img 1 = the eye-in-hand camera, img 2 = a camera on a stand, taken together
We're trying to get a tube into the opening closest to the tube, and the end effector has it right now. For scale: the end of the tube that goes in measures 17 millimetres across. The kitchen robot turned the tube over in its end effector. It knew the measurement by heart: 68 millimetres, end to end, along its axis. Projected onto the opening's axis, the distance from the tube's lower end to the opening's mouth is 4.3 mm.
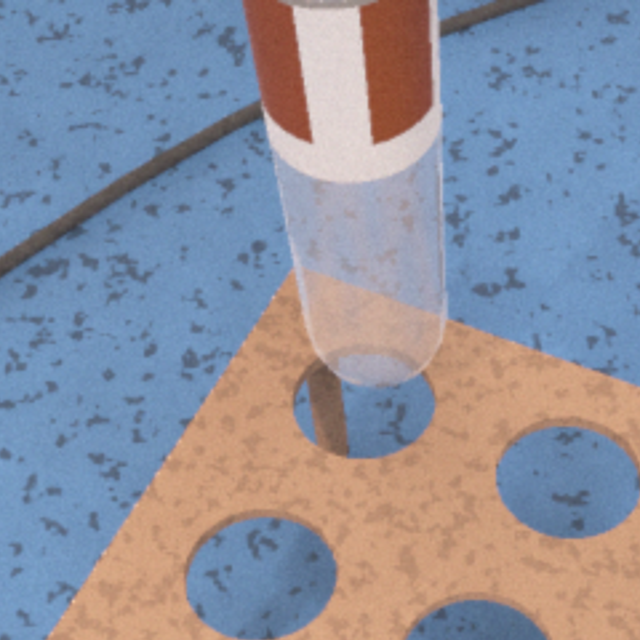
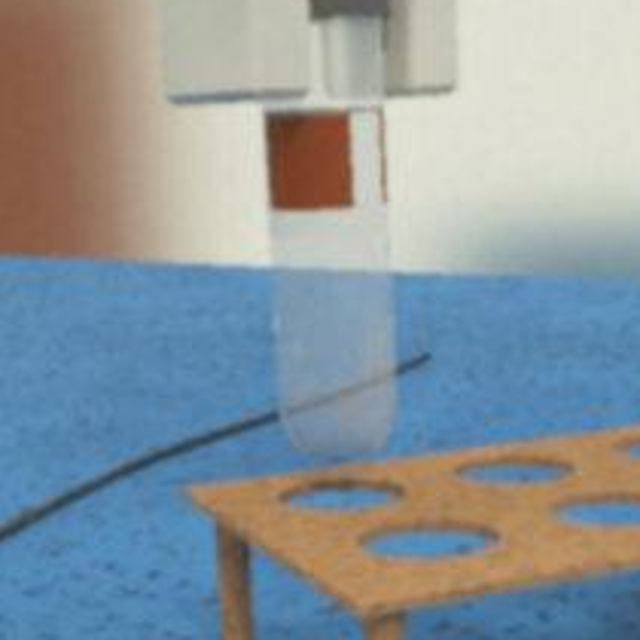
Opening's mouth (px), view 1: (363, 400)
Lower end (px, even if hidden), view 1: (381, 362)
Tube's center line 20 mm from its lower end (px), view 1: (366, 231)
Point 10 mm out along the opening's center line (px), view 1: (358, 342)
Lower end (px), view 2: (340, 460)
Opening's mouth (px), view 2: (342, 493)
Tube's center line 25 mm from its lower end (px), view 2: (332, 290)
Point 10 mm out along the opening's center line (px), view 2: (339, 426)
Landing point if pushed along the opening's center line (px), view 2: (341, 488)
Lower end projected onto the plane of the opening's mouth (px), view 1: (382, 386)
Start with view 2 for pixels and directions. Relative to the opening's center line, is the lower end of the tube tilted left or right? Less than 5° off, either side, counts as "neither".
neither
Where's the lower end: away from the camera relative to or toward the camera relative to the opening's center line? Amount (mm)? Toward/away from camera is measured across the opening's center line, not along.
3.3 mm away
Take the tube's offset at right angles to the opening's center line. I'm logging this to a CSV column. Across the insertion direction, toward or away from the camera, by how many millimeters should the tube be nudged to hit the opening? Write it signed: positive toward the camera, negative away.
3.3
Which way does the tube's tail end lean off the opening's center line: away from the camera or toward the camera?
Toward
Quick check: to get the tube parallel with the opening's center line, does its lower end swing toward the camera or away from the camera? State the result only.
Toward
